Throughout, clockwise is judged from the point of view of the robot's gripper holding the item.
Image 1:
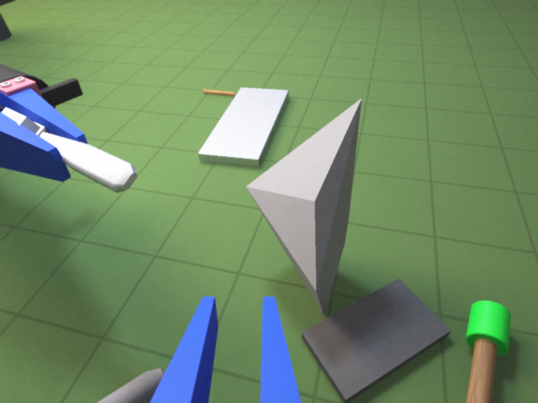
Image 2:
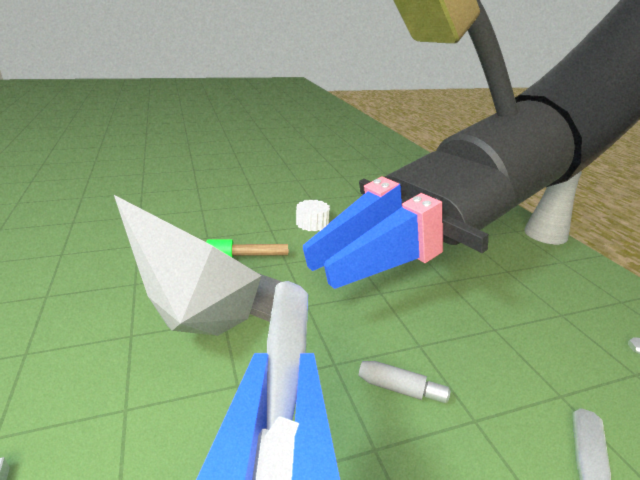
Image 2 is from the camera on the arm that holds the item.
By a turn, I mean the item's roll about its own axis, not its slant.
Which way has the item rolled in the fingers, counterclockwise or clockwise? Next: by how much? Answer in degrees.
28° clockwise
